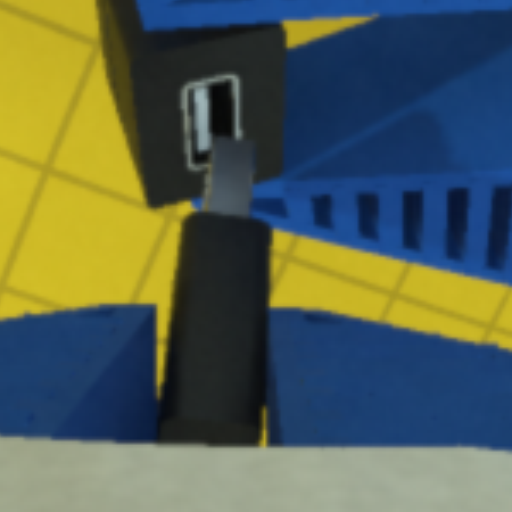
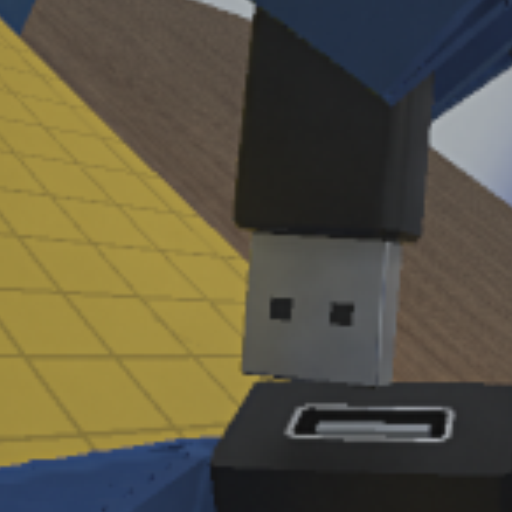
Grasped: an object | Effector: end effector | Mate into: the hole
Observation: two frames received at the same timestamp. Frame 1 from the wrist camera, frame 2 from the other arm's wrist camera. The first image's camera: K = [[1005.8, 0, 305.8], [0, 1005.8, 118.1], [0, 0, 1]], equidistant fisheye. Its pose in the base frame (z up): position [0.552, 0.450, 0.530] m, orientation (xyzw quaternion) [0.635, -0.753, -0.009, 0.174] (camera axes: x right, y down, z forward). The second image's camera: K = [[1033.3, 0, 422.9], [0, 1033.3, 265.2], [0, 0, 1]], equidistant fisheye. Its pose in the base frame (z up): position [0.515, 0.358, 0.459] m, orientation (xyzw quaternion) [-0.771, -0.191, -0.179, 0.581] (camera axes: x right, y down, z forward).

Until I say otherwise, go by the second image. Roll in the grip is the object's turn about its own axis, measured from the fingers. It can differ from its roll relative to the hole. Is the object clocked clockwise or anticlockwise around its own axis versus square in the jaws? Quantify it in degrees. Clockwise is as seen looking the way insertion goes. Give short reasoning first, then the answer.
Across its tip, its midline runs from (249, 372) to (384, 387)
Square in the fingers, that would run from (246, 373) to (386, 386)
So it's rolled about 8° clockwise
=> clockwise, 8°

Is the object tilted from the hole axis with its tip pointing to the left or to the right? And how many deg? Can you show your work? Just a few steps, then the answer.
Tip at (315, 380)
20 mm back along its center line: (335, 140)
If it were straight, that would be at (298, 142)
The difference has a component of 35.3 px to the right
At about 12.44 px/mm, that's 35.3 / 12.44 = 2.8 mm
Its tail end leans asin(2.8 / 20) = 8° that way, so its tip points to the left
=> left, 8°

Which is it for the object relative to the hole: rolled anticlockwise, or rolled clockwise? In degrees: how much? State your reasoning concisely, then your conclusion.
Across its tip, its midline runs from (249, 372) to (384, 387)
Matched to the hole, that would run from (246, 373) to (387, 386)
So it's rolled about 9° clockwise
=> clockwise, 9°

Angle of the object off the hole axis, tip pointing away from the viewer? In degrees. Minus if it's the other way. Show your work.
If it were straight, the object would be seen about 66° from end-on
It's seen about 85° from end-on
Its tail end leans 85 - 66 = 19° away from the viewer, so its tip points toward the viewer
=> -19

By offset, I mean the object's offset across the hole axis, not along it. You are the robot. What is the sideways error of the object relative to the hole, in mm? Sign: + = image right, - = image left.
-4.4 mm

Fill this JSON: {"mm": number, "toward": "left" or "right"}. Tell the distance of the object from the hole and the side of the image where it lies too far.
{"mm": 4.4, "toward": "left"}
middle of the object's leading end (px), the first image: (227, 175)
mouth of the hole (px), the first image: (212, 123)
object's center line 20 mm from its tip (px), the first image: (215, 321)
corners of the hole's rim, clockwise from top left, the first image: (186, 87), (234, 76), (236, 157), (192, 167)
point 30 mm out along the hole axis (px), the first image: (305, 348)
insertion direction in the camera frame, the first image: [-0.34, -0.68, 0.64]
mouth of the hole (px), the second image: (370, 423)
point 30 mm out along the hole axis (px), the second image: (351, 63)
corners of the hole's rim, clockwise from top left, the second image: (303, 407), (448, 410), (443, 439), (290, 435)
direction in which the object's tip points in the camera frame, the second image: [-0.08, 1.00, -0.03]
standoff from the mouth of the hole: 4.1 mm
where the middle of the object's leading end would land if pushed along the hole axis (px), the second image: (319, 423)
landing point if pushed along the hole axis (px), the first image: (216, 149)

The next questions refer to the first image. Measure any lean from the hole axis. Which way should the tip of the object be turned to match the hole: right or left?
Left

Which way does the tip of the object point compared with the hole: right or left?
Right
